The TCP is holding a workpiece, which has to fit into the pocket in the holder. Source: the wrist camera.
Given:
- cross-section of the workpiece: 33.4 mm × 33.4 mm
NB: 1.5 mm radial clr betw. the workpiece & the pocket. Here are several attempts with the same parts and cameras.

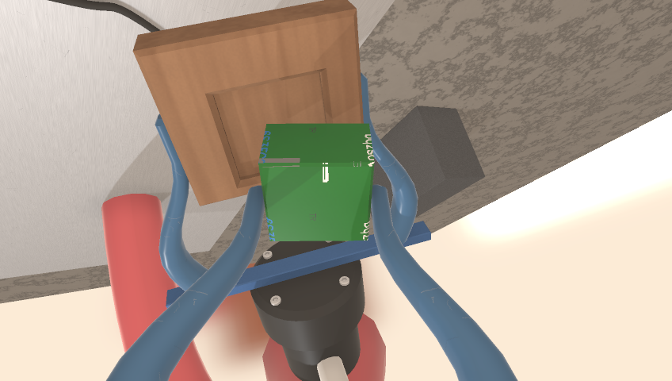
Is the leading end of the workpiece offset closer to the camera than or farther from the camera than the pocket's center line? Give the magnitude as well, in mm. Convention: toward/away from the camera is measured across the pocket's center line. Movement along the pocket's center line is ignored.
10 mm farther
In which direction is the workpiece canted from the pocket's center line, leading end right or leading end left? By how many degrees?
14° right
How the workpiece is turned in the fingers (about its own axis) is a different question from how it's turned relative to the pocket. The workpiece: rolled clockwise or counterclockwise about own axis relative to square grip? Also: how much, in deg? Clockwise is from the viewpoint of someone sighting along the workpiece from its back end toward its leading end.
0°
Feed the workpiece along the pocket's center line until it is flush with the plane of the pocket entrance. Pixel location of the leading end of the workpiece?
[311, 144]

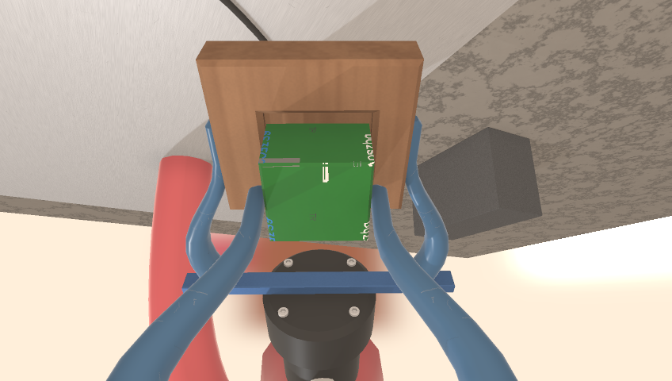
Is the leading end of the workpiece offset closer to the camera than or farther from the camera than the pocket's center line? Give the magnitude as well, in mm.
0 mm
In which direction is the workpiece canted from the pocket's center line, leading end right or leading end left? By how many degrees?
0°
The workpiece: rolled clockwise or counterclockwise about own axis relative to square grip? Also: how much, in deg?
0°
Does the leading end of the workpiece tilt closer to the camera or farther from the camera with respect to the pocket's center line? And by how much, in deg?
0°
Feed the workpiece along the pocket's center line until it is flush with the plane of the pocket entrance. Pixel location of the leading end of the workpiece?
[319, 160]

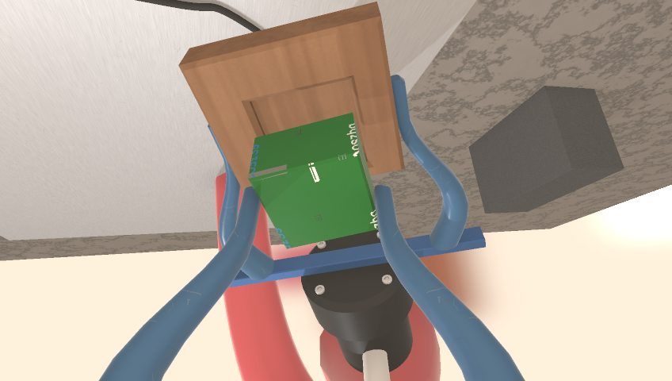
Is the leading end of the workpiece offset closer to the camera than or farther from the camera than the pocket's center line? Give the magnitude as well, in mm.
2 mm farther
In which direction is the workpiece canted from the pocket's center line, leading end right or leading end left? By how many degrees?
2° left
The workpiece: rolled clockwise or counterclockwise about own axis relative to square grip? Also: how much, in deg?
15° counterclockwise
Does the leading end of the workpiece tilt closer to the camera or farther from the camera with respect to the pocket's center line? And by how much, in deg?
1° closer
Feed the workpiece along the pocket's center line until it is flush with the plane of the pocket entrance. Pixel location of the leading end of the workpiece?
[318, 139]

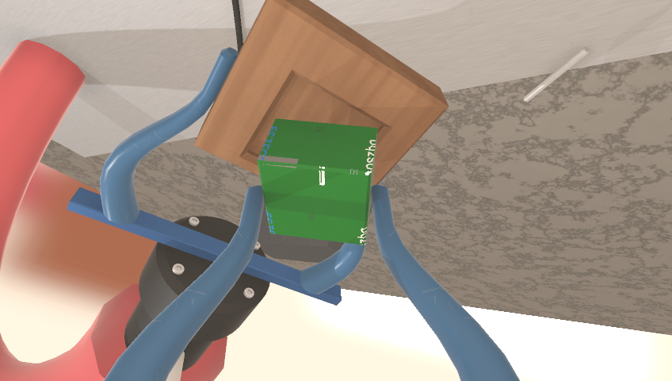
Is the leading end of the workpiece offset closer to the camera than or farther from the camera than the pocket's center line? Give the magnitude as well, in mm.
2 mm farther
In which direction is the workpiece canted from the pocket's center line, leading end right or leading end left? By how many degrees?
10° right
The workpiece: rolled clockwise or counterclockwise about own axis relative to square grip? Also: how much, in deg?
0°
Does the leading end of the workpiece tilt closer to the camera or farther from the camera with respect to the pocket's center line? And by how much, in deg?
5° closer
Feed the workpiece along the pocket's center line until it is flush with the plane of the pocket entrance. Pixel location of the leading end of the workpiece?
[327, 148]

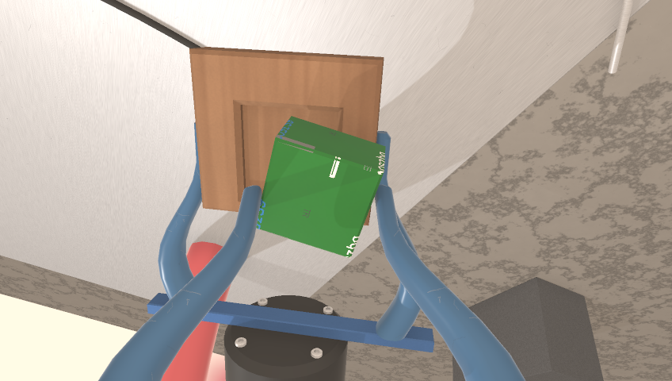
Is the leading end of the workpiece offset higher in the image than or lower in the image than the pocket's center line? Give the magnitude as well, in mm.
3 mm lower
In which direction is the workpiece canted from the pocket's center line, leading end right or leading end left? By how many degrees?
1° left
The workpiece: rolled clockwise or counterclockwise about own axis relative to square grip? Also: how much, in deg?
16° clockwise
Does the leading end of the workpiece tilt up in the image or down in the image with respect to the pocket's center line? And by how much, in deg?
5° up
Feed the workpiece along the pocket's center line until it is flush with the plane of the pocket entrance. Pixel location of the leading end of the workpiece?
[328, 167]

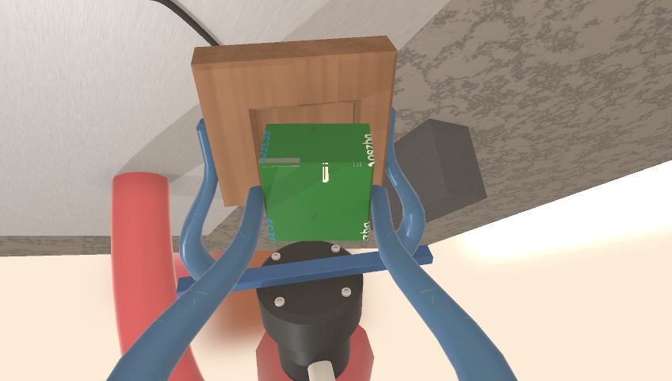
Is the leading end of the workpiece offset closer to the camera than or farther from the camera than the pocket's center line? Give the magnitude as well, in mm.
4 mm closer
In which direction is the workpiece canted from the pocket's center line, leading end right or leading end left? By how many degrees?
9° right
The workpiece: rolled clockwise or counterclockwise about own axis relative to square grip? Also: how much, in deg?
0°
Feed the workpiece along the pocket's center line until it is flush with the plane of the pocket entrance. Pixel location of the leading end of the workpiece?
[313, 140]
